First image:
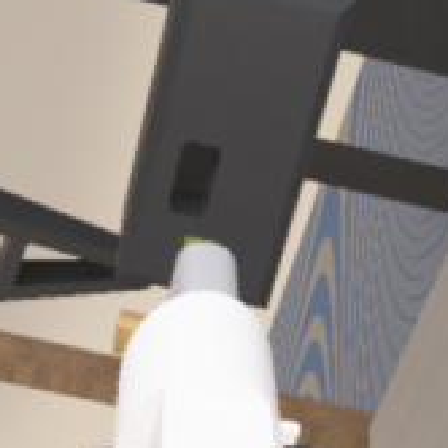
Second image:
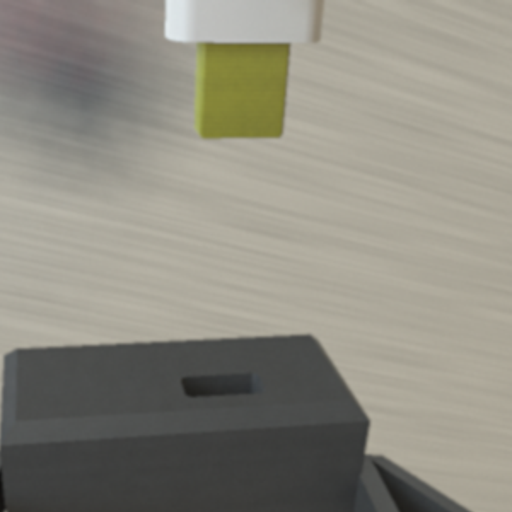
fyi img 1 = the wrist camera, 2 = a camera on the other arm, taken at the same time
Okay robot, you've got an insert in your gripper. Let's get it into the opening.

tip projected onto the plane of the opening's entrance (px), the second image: [223, 384]
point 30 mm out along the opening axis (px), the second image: [239, 93]
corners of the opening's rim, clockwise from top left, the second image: [179, 377], [257, 372], [267, 392], [185, 397]
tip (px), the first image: [193, 274]
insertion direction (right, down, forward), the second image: [-0.03, 0.86, 0.52]
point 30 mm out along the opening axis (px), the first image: [194, 289]
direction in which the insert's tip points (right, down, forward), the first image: [-0.03, -0.46, 0.89]
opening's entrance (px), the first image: [194, 180]
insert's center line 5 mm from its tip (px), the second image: [241, 76]
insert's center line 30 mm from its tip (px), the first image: [196, 434]
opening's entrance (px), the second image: [222, 384]
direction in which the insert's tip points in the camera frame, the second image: [-0.03, 0.86, 0.51]
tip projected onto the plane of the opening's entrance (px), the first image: [193, 180]
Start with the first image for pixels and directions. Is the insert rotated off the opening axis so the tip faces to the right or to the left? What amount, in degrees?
0 deg
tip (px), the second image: [238, 134]
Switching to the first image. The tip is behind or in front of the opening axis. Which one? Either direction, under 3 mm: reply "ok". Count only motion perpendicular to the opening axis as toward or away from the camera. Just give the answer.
ok
